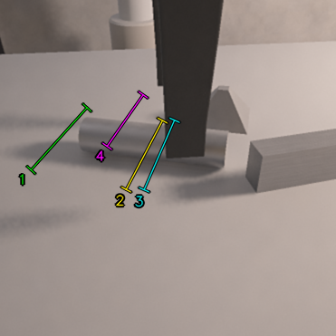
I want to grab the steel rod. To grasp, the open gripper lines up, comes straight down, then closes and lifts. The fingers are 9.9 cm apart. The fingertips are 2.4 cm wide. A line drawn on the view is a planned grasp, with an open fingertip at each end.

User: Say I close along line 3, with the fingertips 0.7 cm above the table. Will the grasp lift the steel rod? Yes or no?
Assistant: Yes
